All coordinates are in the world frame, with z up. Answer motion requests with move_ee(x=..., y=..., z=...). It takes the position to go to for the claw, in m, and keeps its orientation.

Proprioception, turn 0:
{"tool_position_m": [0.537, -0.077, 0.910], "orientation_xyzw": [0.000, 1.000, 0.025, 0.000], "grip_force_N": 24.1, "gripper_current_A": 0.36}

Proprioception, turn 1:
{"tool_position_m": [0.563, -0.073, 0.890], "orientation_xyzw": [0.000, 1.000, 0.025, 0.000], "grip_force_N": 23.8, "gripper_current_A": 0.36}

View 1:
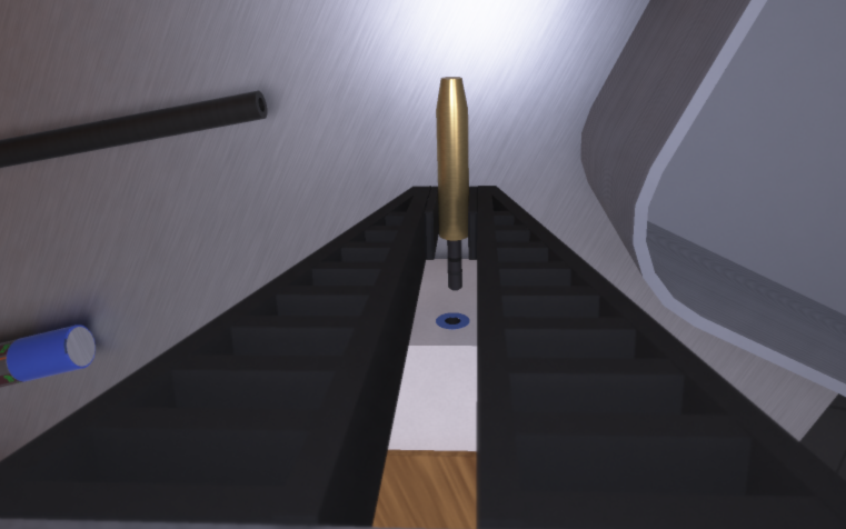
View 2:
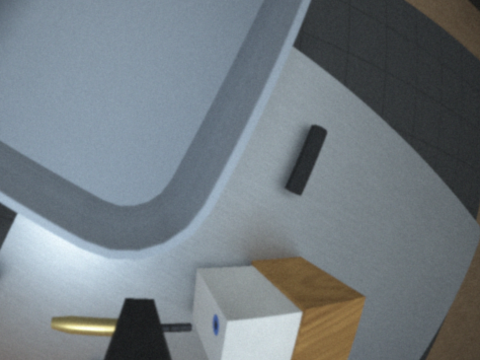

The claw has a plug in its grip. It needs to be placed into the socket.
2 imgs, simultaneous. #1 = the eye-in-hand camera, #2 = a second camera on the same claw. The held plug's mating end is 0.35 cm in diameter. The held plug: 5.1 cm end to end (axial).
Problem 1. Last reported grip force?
23.8 N
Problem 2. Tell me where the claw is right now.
[0.563, -0.073, 0.890]
